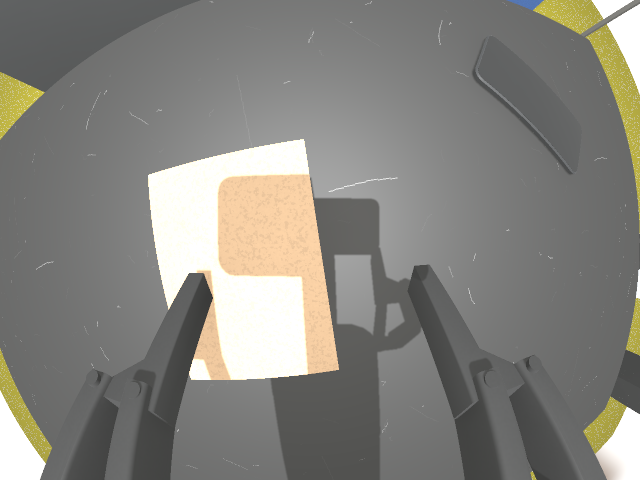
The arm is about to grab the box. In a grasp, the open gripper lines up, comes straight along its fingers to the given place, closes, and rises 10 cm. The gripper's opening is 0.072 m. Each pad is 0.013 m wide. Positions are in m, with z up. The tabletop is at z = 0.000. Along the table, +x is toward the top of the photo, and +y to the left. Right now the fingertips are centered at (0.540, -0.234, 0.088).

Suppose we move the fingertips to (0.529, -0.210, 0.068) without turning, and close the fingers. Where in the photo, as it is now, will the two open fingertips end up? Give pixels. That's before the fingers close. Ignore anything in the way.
(180, 298) and (336, 297)

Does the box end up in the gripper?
Yes

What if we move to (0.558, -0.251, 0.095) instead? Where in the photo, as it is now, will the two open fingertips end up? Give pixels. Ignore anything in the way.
(244, 237) and (461, 230)

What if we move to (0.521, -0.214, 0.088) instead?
(168, 331) and (352, 334)

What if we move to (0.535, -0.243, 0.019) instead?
(265, 268) and (381, 264)

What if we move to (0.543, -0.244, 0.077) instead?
(240, 274) and (421, 267)

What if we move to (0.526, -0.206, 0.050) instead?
(189, 293) and (325, 292)

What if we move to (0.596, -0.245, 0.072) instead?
(248, 143) and (418, 141)

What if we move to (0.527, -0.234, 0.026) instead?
(249, 284) and (371, 279)

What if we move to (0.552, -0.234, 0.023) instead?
(249, 242) and (371, 238)
